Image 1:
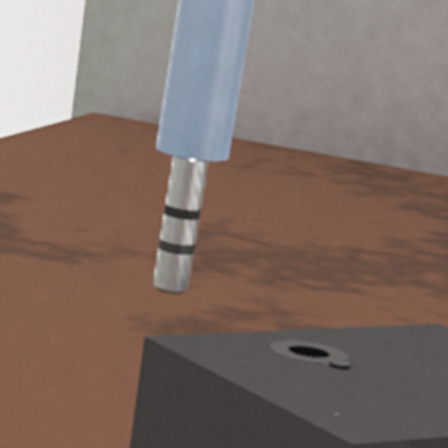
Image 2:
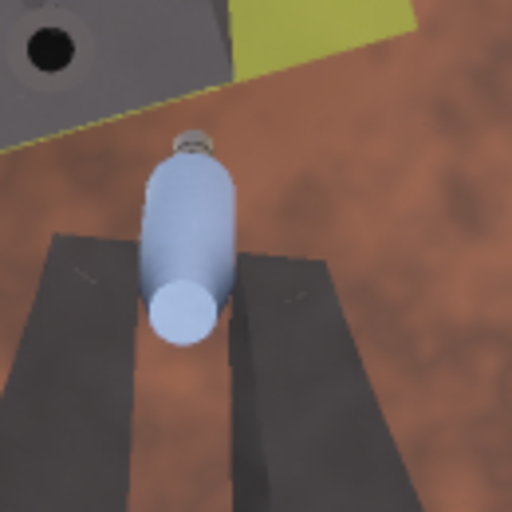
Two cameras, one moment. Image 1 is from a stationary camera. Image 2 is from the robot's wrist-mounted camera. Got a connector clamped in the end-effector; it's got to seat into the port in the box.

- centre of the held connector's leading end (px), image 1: (169, 291)
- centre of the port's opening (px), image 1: (308, 352)
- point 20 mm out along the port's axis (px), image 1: (341, 149)
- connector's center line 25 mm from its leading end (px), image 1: (210, 39)
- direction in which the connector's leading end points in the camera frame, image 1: [-0.13, 0.94, 0.30]
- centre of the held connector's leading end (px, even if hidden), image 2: (193, 147)
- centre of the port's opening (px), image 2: (50, 49)
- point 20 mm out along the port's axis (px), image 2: (35, 111)
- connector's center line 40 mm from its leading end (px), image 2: (183, 307)
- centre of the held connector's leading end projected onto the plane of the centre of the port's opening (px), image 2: (193, 136)
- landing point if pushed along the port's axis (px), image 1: (165, 323)
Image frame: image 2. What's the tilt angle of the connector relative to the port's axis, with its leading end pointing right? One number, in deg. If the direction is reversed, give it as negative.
1.2
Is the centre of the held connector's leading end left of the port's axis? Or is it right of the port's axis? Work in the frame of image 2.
right
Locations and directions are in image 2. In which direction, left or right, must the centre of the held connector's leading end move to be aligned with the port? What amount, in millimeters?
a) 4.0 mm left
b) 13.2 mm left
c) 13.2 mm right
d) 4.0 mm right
b
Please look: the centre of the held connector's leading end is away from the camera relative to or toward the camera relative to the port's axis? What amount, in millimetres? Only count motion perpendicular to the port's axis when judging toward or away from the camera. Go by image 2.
away, 6.4 mm
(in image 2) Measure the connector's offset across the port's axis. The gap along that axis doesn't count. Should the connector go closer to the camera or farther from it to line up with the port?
Closer
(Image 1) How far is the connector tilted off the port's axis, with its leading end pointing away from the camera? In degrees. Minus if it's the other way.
0.2
